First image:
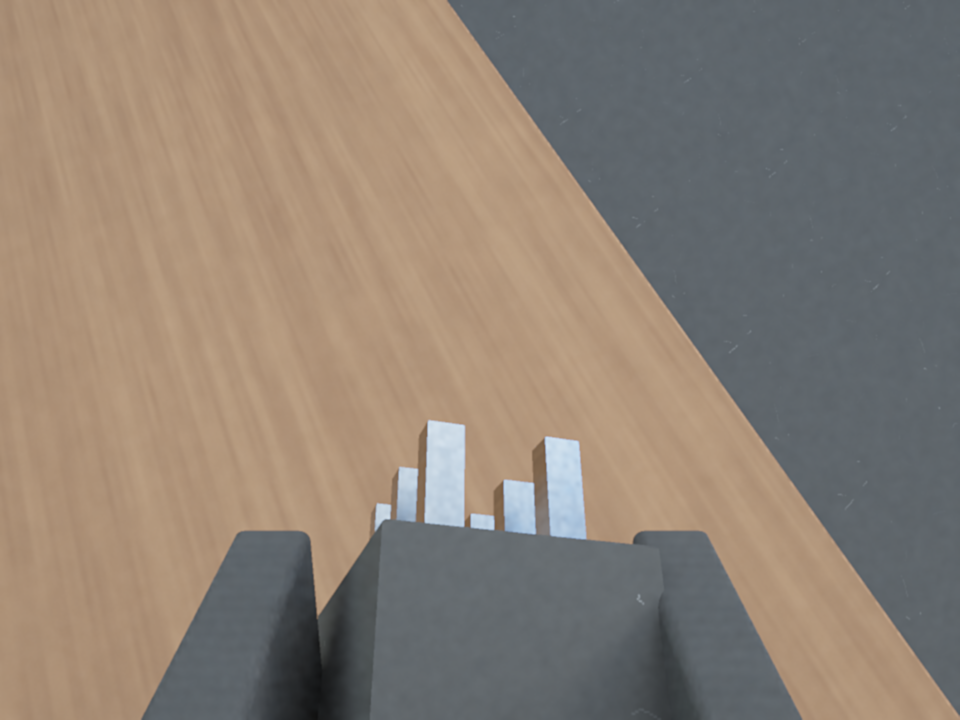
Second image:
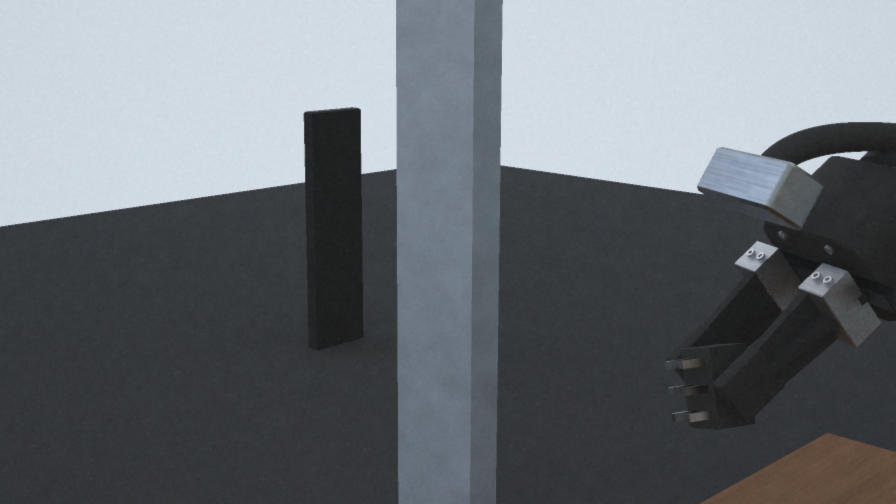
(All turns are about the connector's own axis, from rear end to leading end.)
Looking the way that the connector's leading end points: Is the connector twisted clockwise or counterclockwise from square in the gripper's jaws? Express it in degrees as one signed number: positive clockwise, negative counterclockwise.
18
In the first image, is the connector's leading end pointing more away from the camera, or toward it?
Away
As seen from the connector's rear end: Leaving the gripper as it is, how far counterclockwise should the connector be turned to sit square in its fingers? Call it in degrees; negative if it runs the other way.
18
